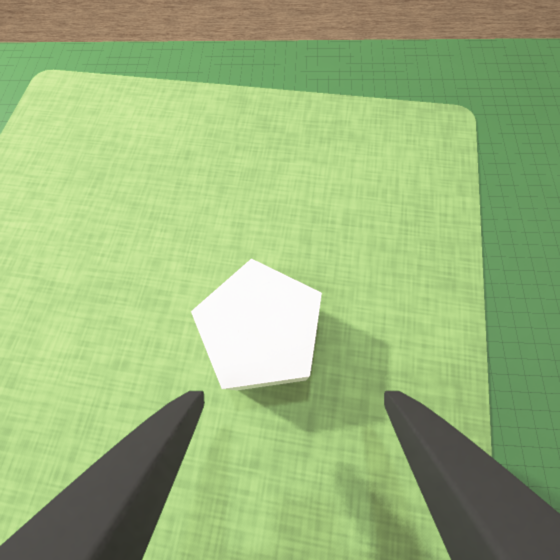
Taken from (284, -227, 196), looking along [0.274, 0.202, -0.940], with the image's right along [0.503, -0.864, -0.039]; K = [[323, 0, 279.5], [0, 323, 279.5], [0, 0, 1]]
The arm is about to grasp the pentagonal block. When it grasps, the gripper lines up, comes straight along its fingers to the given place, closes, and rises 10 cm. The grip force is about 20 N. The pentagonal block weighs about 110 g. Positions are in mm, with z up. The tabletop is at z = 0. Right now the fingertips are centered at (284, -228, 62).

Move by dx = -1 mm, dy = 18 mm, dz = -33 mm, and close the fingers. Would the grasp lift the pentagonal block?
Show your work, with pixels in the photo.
Open fingertips: (191, 380) and (331, 380)
Their height above the table: 29 mm
Way in: clear.
The fingers overlap it by 13 mm from their tips.
Width at the pads: 42 mm
Once gripped, the pads press on it about 20° from head-on.
Weight: about 110 g
Center of mass: (262, 331)
The pads can hold that.
Answer: Yes

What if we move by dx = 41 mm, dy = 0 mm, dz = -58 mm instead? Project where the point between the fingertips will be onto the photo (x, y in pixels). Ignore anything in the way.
(327, 334)

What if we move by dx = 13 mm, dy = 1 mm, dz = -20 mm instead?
(306, 370)
